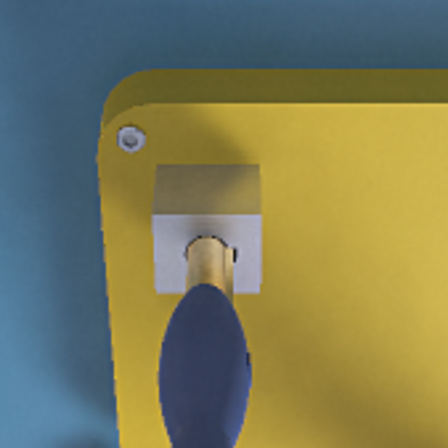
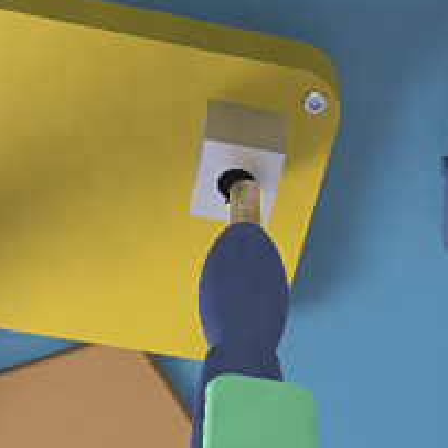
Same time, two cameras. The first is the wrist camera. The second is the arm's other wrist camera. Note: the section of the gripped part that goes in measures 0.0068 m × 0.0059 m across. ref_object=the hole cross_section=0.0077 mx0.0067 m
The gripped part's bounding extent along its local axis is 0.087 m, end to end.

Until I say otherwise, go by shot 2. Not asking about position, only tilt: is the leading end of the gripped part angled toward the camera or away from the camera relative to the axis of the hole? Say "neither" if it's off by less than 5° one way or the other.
neither
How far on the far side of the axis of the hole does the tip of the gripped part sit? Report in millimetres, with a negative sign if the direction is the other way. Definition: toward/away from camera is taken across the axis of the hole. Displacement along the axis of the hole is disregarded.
0.2
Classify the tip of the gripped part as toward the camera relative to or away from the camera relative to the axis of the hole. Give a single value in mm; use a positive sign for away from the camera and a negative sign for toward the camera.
0.2
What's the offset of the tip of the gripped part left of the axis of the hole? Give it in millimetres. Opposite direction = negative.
-1.7
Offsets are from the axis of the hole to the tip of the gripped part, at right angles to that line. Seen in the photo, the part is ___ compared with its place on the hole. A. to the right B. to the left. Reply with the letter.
A
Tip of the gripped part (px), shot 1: [206, 253]
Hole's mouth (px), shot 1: [207, 254]
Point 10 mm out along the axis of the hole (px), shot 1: [206, 293]
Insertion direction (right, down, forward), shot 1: [0.00, -0.68, 0.74]
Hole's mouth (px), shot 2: [236, 185]
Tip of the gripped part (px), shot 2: [245, 193]
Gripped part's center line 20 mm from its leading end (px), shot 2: [244, 261]
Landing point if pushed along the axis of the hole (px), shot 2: [246, 186]
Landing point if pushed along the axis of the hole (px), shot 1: [207, 245]
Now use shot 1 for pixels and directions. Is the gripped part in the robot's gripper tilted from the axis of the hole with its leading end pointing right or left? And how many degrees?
0°
